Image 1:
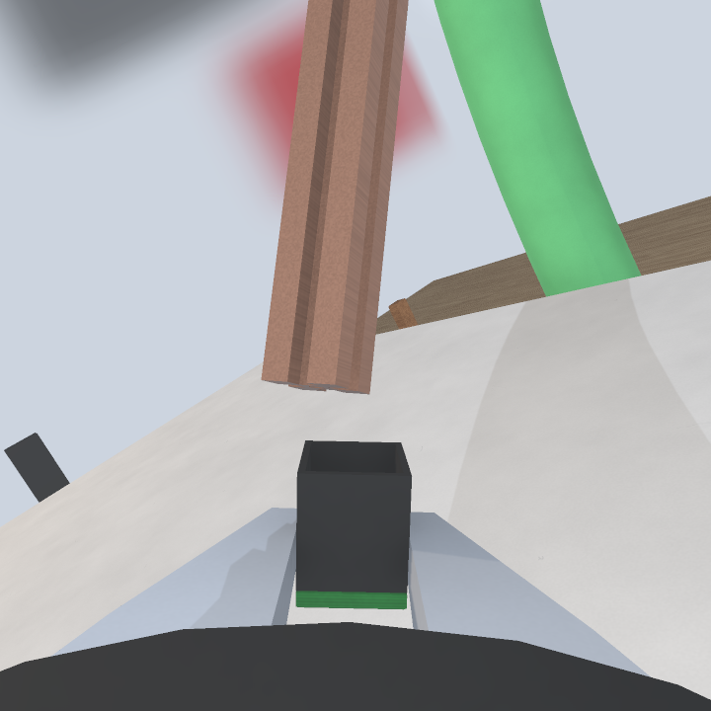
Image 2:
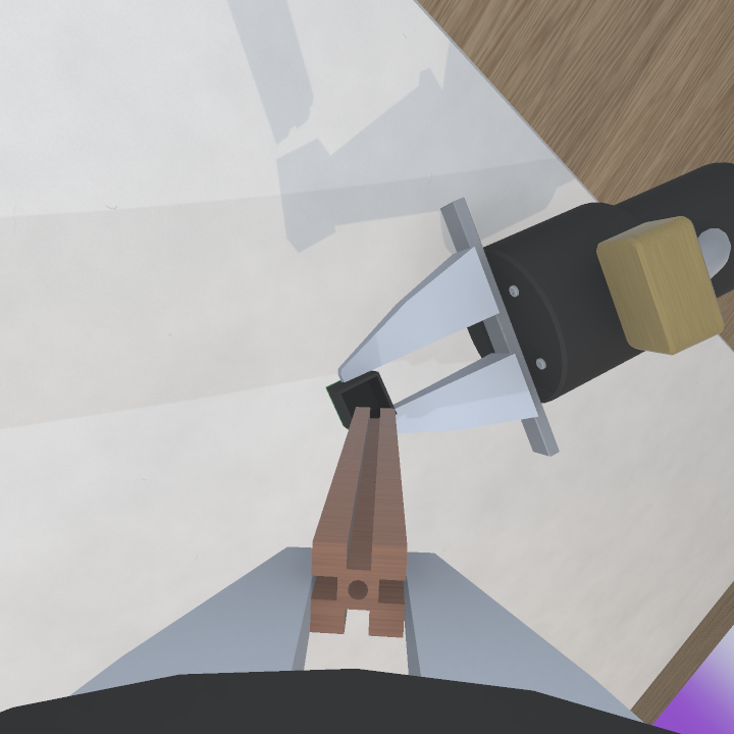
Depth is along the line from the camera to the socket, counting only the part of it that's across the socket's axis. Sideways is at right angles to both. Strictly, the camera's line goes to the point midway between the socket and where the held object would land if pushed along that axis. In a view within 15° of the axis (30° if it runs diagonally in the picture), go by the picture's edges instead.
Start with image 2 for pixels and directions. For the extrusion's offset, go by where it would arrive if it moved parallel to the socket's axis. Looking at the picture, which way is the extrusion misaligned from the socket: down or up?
Down
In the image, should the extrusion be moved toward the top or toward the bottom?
Top
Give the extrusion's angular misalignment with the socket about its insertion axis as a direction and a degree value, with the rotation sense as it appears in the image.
clockwise 26 deg
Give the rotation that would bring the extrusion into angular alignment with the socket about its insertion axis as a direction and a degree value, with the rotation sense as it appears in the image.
anticlockwise 26 deg
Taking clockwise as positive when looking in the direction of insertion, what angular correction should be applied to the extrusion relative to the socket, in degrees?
-26°
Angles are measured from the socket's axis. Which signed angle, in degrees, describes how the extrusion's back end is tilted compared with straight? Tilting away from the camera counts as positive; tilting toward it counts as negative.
-14°
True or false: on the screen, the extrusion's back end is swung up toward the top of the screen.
False
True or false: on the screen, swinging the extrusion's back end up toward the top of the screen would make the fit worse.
False
